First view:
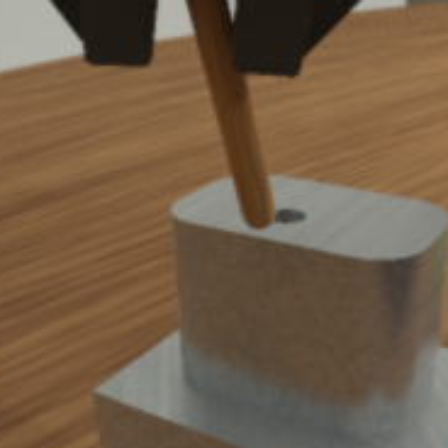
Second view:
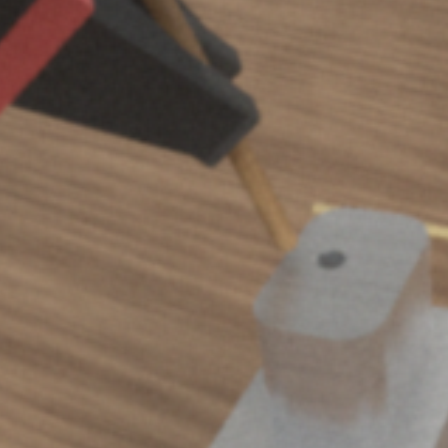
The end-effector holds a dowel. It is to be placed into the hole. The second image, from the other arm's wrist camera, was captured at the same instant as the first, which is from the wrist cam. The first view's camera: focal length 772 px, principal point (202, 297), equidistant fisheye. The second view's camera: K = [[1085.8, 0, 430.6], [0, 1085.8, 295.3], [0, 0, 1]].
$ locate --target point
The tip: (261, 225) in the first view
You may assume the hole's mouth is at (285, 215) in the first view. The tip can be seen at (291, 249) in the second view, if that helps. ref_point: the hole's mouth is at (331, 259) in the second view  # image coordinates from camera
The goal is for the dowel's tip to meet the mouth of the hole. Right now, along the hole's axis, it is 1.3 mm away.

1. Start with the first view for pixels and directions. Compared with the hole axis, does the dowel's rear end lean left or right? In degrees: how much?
9 degrees left
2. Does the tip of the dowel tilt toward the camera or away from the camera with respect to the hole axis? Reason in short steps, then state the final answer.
If it were straight, the dowel would be seen about 69° from end-on
It's seen about 51° from end-on
Its rear end leans 69 - 51 = 18° toward the camera, so its tip points away from the camera
Answer: away
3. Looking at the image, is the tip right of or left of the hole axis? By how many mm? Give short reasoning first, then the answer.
Tip at (261, 225), hole at (285, 215)
Gap along the axis ≈ 1.3 mm
Pushed straight in, it lands at (261, 234)
Its miss has a component of 23.8 px left
Scale that way ≈ 7.22 px/mm
Offset = 23.8 / 7.22 = 3.3 mm
Answer: 3.3 mm left
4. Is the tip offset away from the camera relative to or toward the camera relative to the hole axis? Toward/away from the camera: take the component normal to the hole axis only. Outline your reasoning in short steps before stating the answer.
The first view: tip at (261, 225), hole at (285, 215)
The second view: tip at (291, 249), hole at (331, 259)
Let g be the gap along the axis, d the offset away from the first view's camera, and s the offset to the right in the first view
s ≈ -3.3 mm
In the first view it looks -1.3 mm out along the axis: 0.94 g + 0.35 d + 0.01 s = -1.3
In the second view it looks -7.3 mm across the axis (right is positive): 1.0 d + 0.09 s = -7.3
Solving: g = 1.3 mm, d = -7.0 mm
Answer: toward
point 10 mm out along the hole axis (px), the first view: (284, 147)
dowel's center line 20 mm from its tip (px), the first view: (231, 97)
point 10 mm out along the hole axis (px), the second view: (326, 214)
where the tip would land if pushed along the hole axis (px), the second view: (291, 254)
